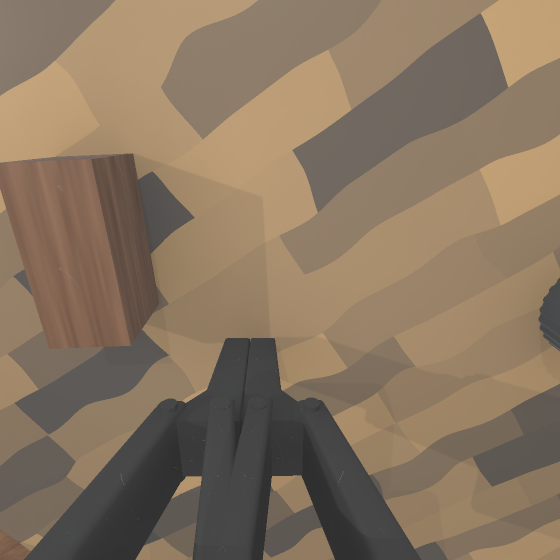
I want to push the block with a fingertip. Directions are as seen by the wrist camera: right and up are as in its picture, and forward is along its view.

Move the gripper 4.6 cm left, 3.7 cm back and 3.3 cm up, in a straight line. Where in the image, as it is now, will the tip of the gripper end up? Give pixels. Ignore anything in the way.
[87, 277]

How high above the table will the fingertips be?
3.6 cm

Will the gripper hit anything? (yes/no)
yes

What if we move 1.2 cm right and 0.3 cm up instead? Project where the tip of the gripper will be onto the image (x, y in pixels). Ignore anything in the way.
[281, 353]
